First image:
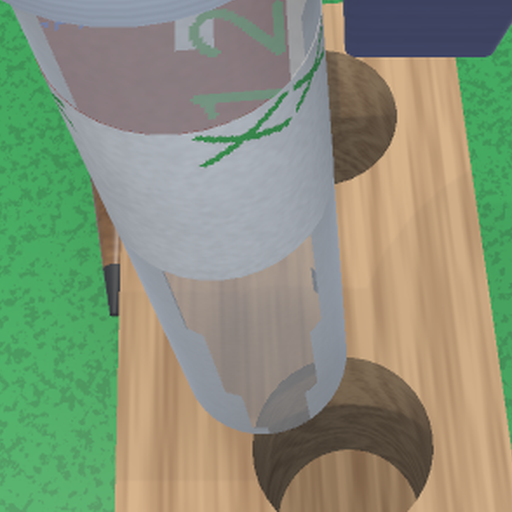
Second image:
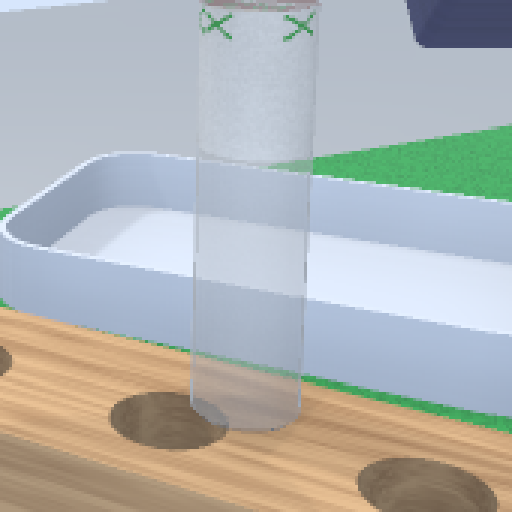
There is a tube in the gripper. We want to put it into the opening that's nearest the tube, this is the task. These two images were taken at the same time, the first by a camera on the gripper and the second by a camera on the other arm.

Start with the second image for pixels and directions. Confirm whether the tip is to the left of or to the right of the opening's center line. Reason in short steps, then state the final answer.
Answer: Tip at (244, 408), opening at (168, 419)
Gap along the axis ≈ 1.4 mm
Pushed straight in, it lands at (244, 415)
Its miss has a component of 75.5 px right
Scale that way ≈ 5.94 px/mm
Offset = 75.5 / 5.94 = 12.7 mm
Answer: Right

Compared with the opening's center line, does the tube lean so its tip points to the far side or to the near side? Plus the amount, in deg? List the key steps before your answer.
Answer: If it were straight, the tube would be seen about 62° from end-on
It's seen about 63° from end-on
Its top leans 63 - 62 = 1° to the far side, so its tip points to the near side
Answer: 1° to the near side

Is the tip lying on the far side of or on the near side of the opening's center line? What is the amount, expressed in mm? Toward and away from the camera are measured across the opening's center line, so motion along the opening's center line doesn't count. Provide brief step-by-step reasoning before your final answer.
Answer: The second image: tip at (244, 408), opening at (168, 419)
The first image: tip at (266, 356), opening at (342, 444)
Let g be the gap along the axis, d the offset away from the second image's camera, and s the offset to the right in the second image
s ≈ 12.7 mm
In the second image it looks 2.8 mm out along the axis: 0.88 g + 0.48 d - 0.01 s = 2.8
In the first image it looks -7.9 mm across the axis (right is positive): -0.94 d - 0.35 s = -7.9
Solving: g = 1.3 mm, d = 3.7 mm
Answer: 3.7 mm to the far side

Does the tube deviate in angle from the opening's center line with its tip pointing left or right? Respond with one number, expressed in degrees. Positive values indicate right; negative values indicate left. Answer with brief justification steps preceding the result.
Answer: Tip at (244, 408)
50 mm back along its center line: (254, 130)
If it were straight, that would be at (256, 131)
The difference has a component of 1.4 px left
At about 6.33 px/mm, that's 1.4 / 6.33 = 0.2 mm
Its top leans asin(0.2 / 50) = 0° that way
Answer: 0

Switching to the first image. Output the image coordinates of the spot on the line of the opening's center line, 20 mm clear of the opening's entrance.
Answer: (338, 392)

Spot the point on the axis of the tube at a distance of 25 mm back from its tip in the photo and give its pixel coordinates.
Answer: (245, 276)

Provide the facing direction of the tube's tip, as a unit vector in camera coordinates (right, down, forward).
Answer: [0.01, 0.50, 0.87]

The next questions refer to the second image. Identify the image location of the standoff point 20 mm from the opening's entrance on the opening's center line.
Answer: (171, 312)

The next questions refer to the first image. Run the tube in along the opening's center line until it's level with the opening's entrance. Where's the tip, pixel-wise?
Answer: (267, 360)

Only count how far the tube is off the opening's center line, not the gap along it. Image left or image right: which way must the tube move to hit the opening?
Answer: Image right
